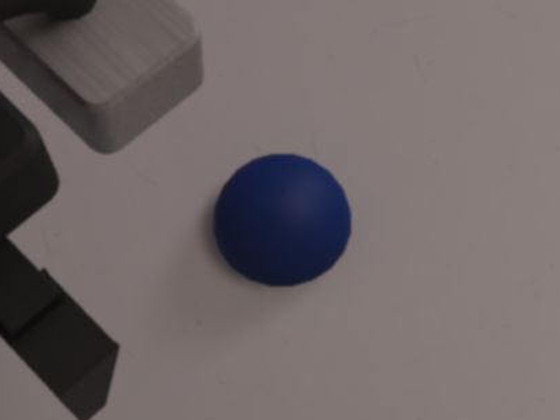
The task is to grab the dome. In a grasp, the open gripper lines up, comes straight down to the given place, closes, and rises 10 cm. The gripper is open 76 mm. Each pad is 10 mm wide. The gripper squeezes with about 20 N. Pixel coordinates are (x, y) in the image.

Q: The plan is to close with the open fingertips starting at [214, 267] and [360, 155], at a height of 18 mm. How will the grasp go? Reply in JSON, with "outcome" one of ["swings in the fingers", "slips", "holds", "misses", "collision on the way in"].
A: {"outcome": "slips"}
